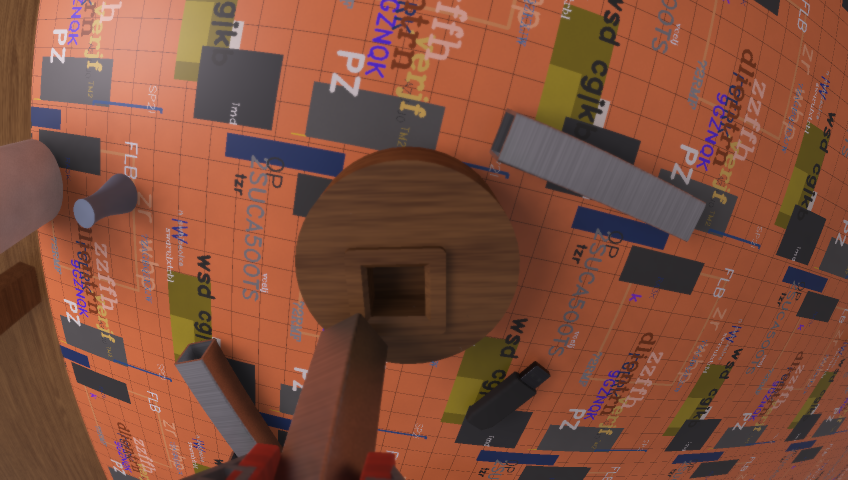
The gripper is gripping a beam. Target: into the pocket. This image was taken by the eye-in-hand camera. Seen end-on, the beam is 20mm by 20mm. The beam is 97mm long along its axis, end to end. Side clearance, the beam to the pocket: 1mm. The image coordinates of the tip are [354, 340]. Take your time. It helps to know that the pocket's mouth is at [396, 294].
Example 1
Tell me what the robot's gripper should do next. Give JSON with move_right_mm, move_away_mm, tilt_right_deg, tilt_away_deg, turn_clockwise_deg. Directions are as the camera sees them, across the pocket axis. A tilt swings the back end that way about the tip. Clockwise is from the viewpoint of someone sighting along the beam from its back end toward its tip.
{"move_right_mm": 13.4, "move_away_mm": -19.7, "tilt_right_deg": 1, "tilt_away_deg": -4, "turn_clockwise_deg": 31}
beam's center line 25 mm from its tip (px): [344, 384]
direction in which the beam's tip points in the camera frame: [0.01, -0.43, 0.90]
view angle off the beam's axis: 40°
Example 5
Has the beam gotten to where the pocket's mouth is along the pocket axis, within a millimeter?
no
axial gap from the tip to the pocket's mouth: 6.7 mm
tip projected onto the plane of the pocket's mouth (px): [356, 330]
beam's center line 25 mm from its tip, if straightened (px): [345, 381]
